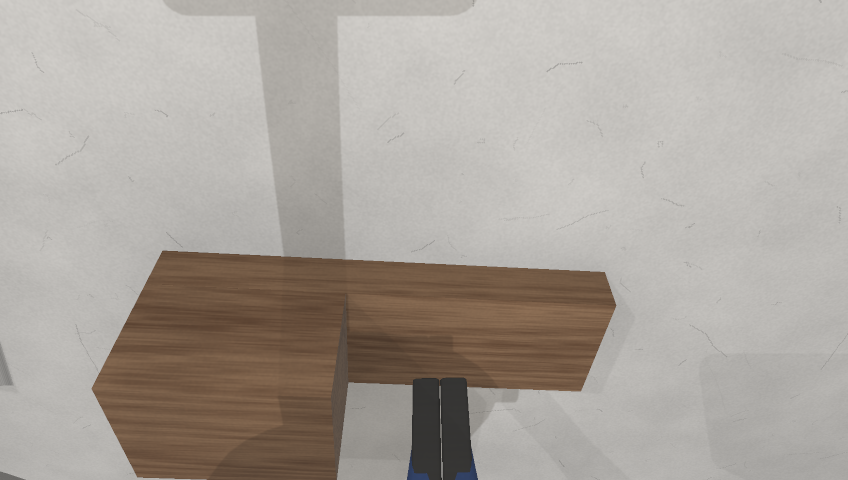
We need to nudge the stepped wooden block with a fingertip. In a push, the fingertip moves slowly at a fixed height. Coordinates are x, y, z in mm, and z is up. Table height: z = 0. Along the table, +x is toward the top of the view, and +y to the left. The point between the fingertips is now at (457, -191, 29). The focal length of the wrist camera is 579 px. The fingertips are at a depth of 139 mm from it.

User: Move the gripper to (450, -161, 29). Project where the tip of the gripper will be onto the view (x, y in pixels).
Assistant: (319, 406)

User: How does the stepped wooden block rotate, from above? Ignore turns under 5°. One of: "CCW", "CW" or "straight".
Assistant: straight
